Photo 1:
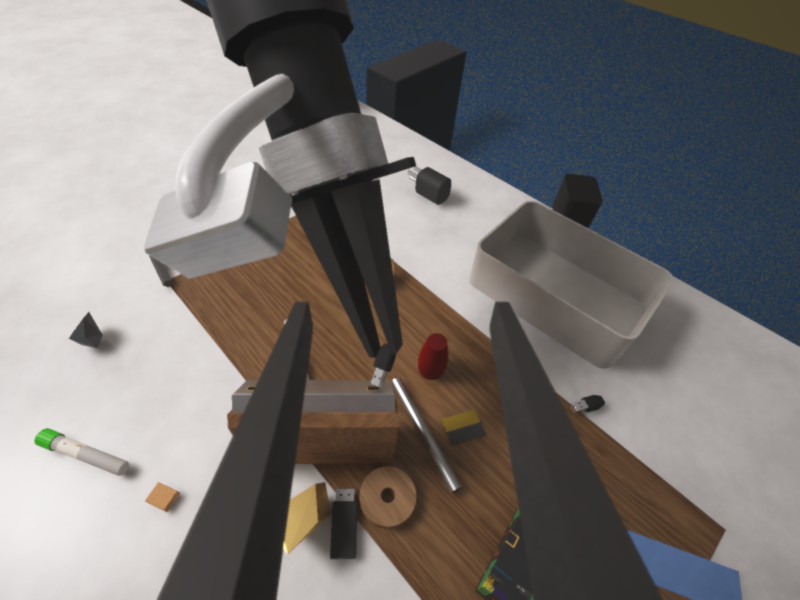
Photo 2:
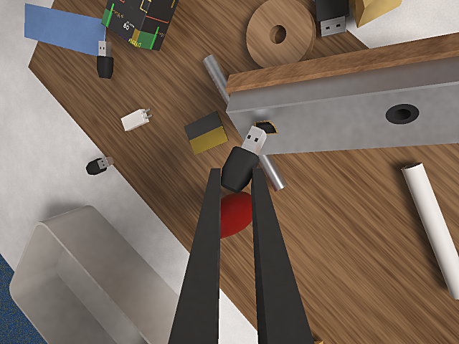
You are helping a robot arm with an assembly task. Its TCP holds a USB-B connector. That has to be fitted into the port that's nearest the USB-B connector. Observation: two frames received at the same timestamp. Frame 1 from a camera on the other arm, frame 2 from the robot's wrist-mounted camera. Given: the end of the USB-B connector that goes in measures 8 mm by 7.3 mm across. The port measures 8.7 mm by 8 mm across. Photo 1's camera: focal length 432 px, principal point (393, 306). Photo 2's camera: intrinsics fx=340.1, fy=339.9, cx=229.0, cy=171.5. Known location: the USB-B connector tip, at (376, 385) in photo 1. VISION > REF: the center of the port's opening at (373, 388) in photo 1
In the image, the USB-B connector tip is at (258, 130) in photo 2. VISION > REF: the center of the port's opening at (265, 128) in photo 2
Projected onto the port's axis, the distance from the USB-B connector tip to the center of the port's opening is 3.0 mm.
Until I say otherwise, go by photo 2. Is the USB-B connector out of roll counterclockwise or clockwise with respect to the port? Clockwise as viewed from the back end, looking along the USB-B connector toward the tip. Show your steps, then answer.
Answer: Across its tip, its midline runs from (250, 127) to (266, 134)
Matched to the port, that would run from (251, 129) to (265, 132)
So it's rolled about 23° clockwise
Final answer: Clockwise
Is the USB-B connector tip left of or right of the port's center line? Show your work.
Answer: Tip at (258, 130), port at (265, 128)
Gap along the axis ≈ 3.0 mm
Pushed straight in, it lands at (259, 125)
Its miss has a component of 5.9 px left
Scale that way ≈ 2.2 px/mm
Offset = 5.9 / 2.2 = 2.7 mm
Final answer: Left
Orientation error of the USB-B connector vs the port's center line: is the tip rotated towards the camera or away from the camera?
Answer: Towards
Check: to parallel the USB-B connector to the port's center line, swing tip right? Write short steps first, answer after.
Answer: Tip at (258, 130)
20 mm back along its center line: (239, 169)
If it were straight, that would be at (249, 167)
The difference has a component of 10.2 px left
At about 2.33 px/mm, that's 10.2 / 2.33 = 4.4 mm
Its back end leans asin(4.4 / 20) = 13° that way, so its tip points right
Final answer: No
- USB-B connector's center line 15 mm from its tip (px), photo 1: (383, 364)
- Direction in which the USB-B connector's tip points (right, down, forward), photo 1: [-0.33, 0.94, -0.04]
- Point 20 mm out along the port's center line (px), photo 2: (256, 164)
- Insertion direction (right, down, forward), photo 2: [0.23, -0.84, 0.50]
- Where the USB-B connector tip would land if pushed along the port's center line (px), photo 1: (376, 389)
